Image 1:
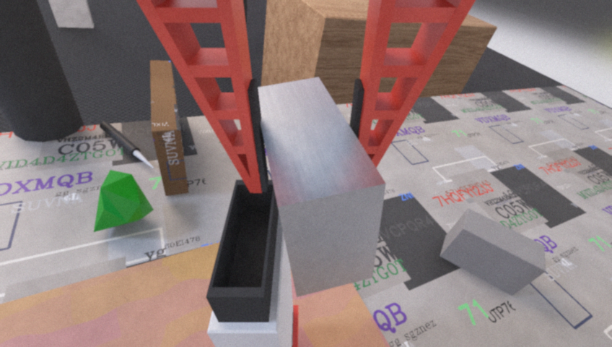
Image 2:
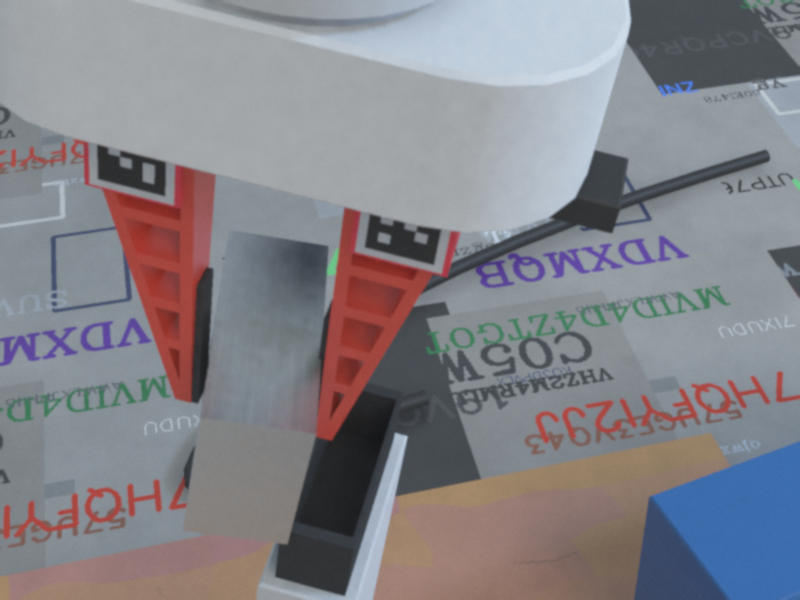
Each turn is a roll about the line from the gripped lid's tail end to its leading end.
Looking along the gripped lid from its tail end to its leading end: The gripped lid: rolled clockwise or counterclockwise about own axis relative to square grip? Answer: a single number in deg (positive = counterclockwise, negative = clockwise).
13
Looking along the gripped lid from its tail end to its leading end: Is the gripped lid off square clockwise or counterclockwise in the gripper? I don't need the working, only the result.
Counterclockwise
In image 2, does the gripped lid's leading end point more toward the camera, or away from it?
Away
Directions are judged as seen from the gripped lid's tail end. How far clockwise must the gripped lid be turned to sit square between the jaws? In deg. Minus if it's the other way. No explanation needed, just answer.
13
